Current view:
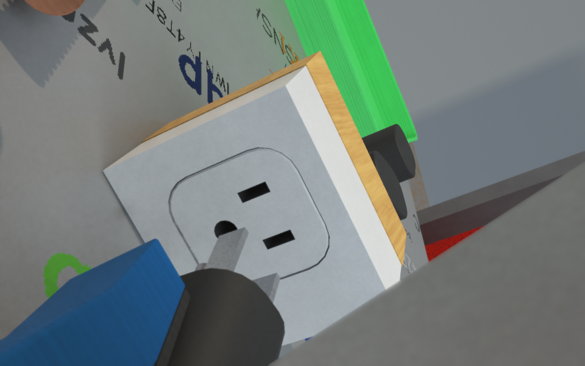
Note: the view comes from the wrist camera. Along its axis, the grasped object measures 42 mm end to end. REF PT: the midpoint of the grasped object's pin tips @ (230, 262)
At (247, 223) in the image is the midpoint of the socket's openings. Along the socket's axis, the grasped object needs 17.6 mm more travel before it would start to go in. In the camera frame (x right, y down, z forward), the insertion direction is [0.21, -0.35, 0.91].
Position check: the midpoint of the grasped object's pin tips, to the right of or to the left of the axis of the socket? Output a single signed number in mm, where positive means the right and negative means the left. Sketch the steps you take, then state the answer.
Tip at (230, 262), socket at (247, 223)
Gap along the axis ≈ 17.6 mm
Pushed straight in, it lands at (252, 227)
Its miss has a component of 5.2 px to the right
Scale that way ≈ 4.17 px/mm
Offset = 5.2 / 4.17 = 1.2 mm
=> 1.2
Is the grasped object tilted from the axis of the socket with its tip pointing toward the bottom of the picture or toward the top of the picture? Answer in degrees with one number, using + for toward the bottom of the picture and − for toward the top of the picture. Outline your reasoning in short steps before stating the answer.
Tip at (230, 262)
20 mm back along its center line: (201, 335)
If it were straight, that would be at (196, 314)
The difference has a component of 22.0 px toward the bottom of the picture
At about 4.74 px/mm, that's 22.0 / 4.74 = 4.6 mm
Its tail end leans asin(4.6 / 20) = 13° that way, so its tip points toward the top of the picture
=> -13
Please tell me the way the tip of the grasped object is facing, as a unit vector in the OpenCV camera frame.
[0.19, -0.56, 0.81]
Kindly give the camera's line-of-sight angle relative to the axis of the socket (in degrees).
29
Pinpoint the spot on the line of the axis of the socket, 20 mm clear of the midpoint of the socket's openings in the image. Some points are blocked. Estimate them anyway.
(220, 264)
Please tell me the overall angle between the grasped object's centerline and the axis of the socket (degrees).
13
